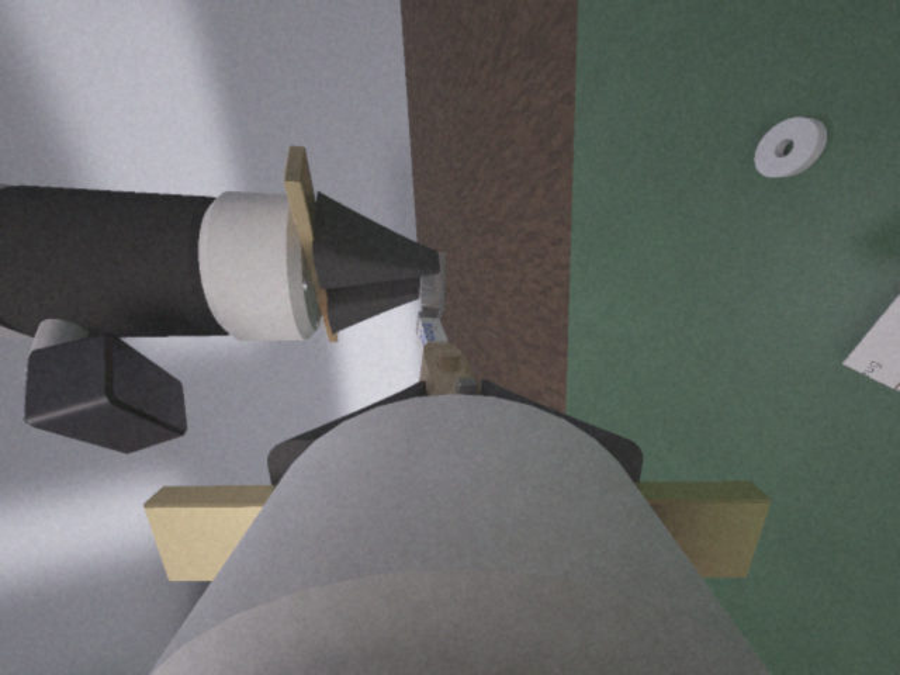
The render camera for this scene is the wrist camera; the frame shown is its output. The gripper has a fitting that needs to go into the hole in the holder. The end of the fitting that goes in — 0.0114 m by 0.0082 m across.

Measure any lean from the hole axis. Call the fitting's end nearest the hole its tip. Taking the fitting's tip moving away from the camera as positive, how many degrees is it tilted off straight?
30°
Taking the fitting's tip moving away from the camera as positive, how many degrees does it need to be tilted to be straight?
-30°
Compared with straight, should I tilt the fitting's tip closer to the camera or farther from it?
Closer to the camera.
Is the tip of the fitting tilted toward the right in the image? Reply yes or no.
no
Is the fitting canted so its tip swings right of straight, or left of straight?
Left
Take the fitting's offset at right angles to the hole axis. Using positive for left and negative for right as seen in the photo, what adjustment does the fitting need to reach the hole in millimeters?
-3.0 mm
